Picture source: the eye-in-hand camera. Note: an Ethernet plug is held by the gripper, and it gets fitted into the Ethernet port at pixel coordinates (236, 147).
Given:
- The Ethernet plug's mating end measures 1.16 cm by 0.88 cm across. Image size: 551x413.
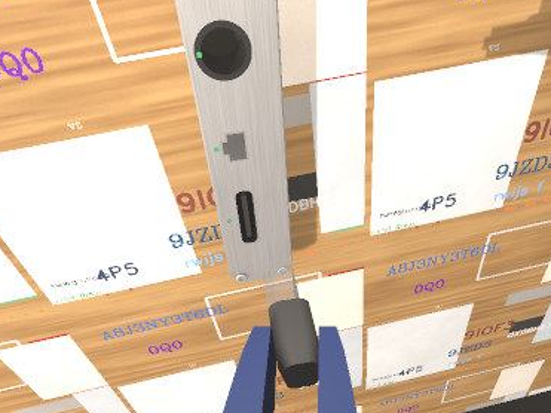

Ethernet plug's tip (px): (281, 277)
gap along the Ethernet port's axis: 89.3 mm
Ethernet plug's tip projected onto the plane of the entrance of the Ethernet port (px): (236, 115)
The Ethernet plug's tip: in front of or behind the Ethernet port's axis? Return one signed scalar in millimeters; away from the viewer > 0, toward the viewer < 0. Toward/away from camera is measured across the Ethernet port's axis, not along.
-13.5
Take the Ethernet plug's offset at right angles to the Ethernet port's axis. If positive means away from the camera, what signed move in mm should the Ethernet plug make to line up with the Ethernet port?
+13.5 mm
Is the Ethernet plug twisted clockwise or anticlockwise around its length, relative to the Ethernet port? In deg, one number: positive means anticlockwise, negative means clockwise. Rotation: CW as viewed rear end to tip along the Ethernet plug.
1
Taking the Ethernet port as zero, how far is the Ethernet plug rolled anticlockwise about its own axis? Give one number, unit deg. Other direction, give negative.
1
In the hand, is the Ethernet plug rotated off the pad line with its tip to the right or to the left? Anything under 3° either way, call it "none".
left
